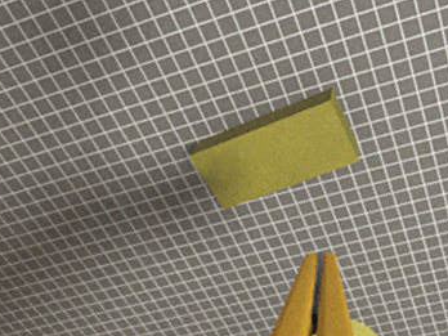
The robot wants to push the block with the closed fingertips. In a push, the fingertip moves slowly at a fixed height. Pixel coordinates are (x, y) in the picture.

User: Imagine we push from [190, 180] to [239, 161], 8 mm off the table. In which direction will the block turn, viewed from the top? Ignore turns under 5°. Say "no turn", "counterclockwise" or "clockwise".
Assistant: no turn
